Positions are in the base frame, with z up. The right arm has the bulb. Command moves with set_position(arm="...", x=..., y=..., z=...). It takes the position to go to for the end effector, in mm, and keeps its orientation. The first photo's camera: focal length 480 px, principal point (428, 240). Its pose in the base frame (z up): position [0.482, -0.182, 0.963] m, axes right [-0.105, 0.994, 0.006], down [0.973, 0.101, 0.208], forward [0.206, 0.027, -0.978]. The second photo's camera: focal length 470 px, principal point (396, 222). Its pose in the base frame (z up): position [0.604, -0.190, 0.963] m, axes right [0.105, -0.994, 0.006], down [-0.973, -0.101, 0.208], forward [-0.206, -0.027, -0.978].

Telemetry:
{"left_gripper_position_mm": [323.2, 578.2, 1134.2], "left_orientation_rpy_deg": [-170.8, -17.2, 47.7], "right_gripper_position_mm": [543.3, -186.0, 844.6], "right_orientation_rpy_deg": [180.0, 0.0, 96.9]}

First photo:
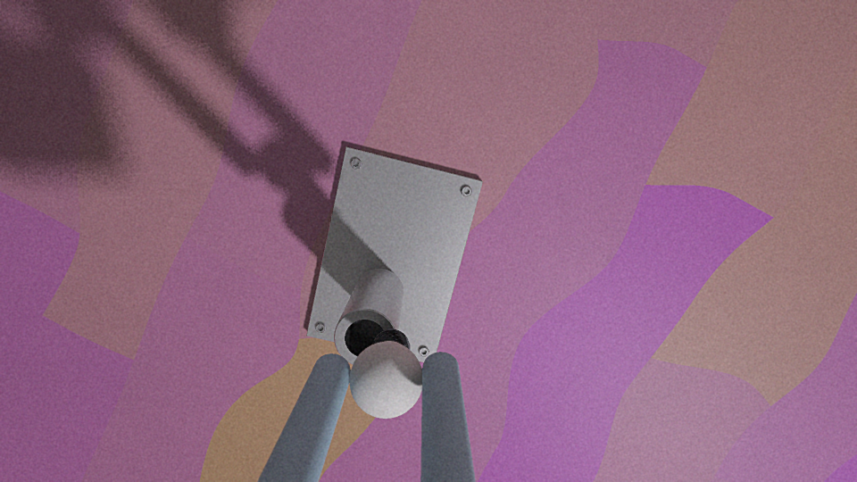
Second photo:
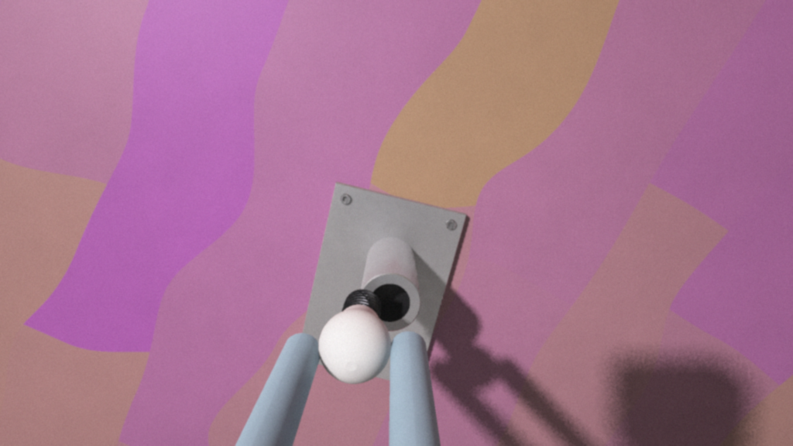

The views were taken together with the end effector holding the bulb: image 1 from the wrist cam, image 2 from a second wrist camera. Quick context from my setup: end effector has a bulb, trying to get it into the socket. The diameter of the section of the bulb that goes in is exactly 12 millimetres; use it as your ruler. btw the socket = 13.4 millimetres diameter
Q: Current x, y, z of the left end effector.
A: [323.2, 578.2, 1134.2]

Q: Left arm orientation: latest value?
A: [-170.8, -17.2, 47.7]

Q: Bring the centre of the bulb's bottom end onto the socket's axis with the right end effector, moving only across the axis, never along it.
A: set_position(arm="right", x=543.5, y=-194.7, z=844.6)

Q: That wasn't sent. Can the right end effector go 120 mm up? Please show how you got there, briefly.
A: Now at [543.3, -186.0, 844.6]
Move by [0.0, 0.0, 120.0]
x: 543.3 + 0.0 = 543.3
y: -186.0 + 0.0 = -186.0
z: 844.6 + 120.0 = 964.6
So: set_position(arm="right", x=543.3, y=-186.0, z=964.6)
